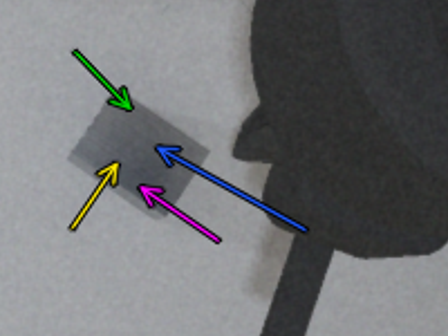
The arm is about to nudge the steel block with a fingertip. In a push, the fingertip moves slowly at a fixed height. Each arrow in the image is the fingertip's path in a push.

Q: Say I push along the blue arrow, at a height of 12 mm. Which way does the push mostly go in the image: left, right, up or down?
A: left

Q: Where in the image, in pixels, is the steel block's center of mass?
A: (136, 155)

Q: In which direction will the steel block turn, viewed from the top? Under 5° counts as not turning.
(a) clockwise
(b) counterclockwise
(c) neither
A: b
